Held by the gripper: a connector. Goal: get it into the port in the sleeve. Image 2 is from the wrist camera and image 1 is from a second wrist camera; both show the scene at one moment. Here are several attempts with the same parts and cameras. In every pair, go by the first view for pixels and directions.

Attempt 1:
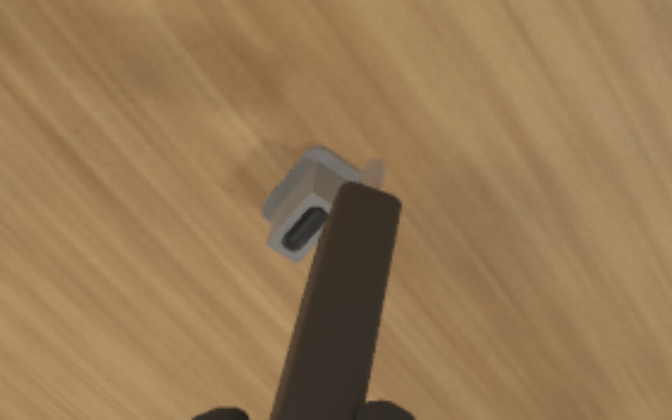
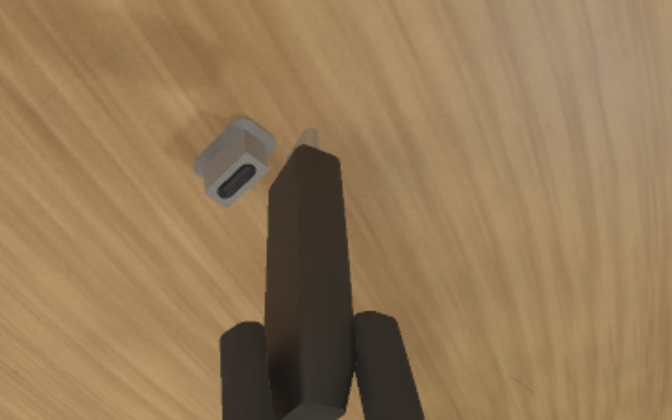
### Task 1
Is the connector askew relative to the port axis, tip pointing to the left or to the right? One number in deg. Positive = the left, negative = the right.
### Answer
-4
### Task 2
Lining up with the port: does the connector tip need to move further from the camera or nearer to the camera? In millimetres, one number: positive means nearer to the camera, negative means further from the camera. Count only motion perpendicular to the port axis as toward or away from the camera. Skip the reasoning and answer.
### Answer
-13
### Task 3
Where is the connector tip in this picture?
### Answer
(368, 182)
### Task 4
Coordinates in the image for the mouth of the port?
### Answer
(304, 229)
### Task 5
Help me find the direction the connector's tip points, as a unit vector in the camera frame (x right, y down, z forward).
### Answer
[0.10, -0.68, 0.73]

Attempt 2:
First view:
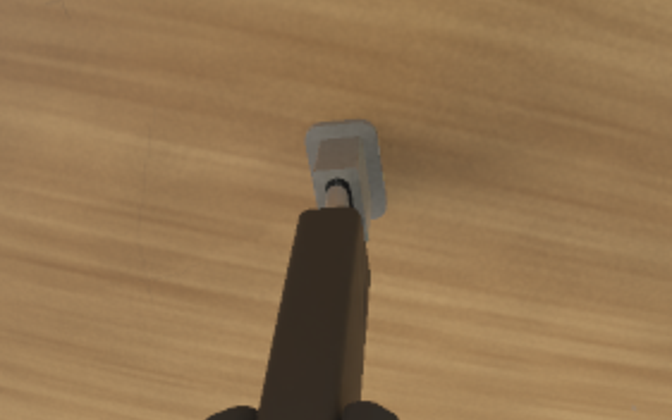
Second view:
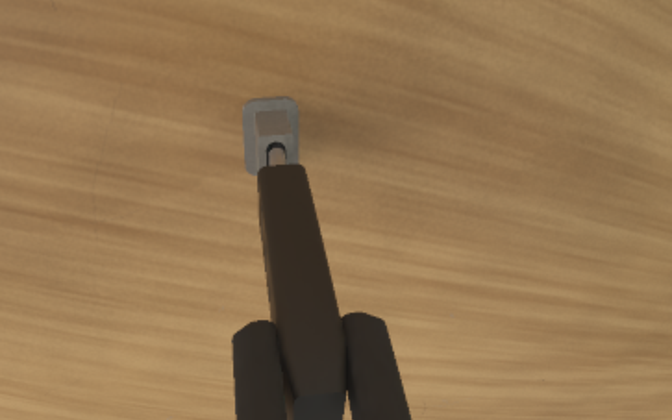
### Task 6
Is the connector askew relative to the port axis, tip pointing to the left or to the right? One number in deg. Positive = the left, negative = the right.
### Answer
0
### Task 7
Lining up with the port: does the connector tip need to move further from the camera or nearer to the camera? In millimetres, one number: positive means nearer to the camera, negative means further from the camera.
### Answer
0
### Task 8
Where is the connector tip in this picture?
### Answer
(340, 212)
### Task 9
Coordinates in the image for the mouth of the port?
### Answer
(341, 207)
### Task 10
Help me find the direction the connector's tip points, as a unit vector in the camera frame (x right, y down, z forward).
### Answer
[0.00, -0.58, 0.81]

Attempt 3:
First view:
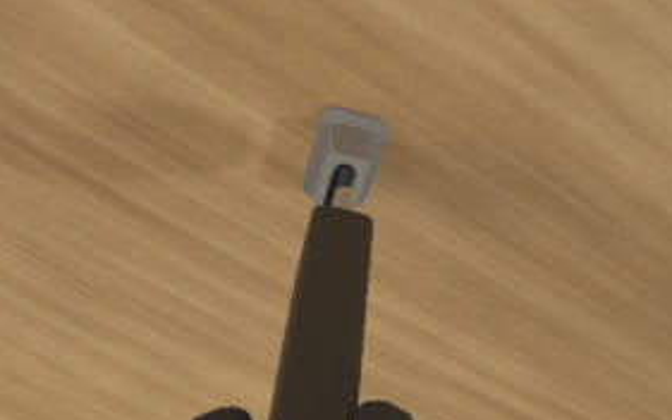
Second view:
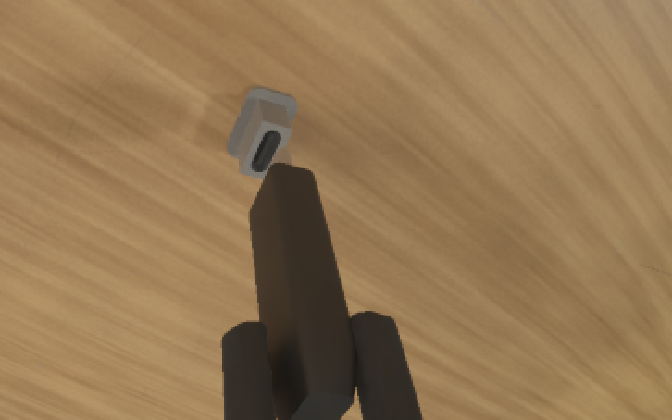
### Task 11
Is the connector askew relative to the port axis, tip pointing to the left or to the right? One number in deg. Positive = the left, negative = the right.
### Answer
0
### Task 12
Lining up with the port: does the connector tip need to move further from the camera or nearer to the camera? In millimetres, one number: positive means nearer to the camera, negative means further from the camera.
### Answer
-2
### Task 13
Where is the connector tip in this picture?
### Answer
(339, 212)
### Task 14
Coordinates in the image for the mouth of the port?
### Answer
(338, 191)
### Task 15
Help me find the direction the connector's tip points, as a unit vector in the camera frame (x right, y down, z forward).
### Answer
[0.00, -0.58, 0.81]

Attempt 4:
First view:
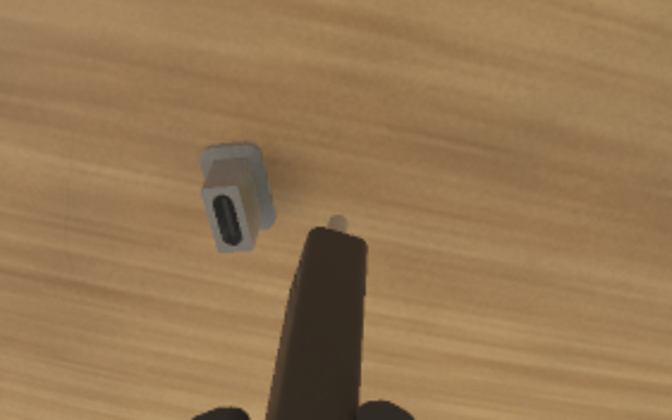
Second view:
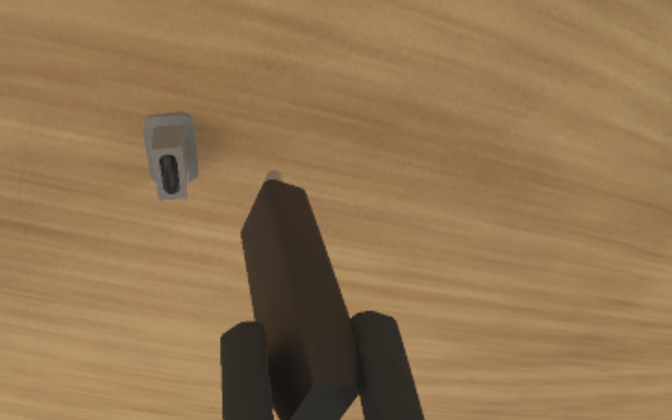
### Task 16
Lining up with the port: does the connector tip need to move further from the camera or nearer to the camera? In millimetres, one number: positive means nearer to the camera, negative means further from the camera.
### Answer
-9
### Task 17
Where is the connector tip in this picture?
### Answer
(331, 240)
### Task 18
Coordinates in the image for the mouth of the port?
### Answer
(227, 220)
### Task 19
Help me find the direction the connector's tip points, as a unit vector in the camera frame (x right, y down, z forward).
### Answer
[-0.03, -0.49, 0.87]

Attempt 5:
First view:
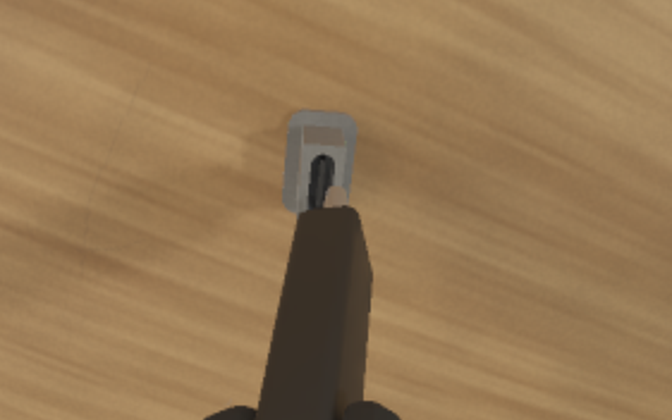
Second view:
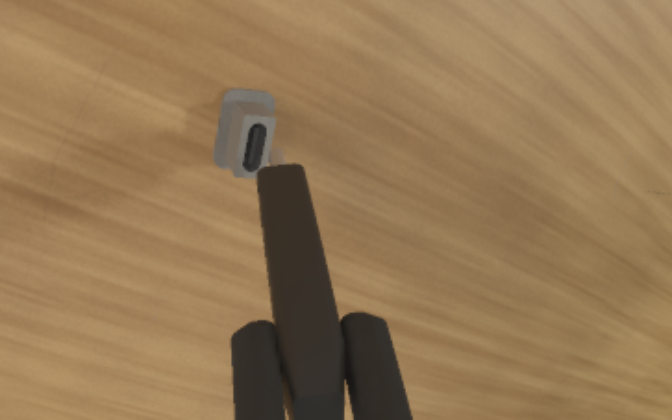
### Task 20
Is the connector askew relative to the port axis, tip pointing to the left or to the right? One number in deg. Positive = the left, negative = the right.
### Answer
-9
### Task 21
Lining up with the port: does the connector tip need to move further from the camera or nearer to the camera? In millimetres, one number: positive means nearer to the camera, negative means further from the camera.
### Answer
1
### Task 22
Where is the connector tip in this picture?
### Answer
(341, 212)
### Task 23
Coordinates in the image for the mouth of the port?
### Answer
(320, 186)
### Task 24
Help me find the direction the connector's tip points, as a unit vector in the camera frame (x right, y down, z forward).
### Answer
[0.00, -0.58, 0.81]

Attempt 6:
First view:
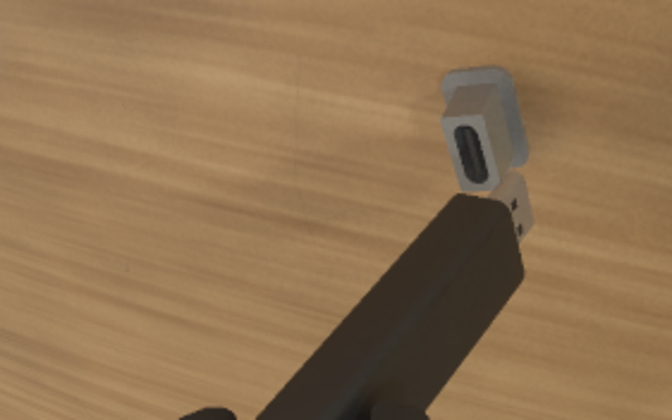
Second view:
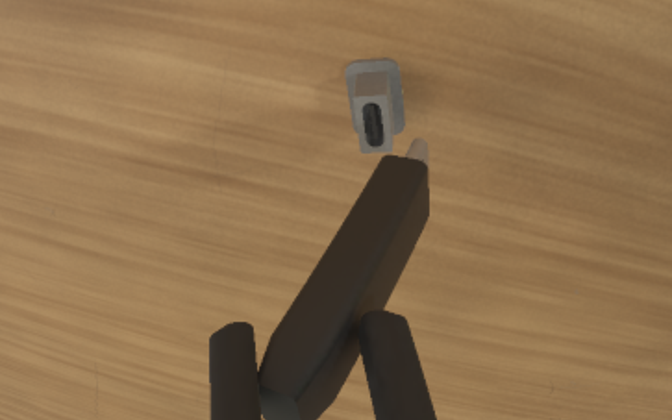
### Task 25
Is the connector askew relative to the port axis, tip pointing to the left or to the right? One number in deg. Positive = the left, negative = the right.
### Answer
-15
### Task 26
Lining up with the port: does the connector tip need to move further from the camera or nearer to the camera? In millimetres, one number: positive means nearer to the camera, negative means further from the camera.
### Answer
-3
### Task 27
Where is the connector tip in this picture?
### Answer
(521, 198)
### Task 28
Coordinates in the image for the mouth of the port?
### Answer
(471, 154)
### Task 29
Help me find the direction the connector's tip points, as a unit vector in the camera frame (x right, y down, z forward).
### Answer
[0.54, -0.62, 0.57]
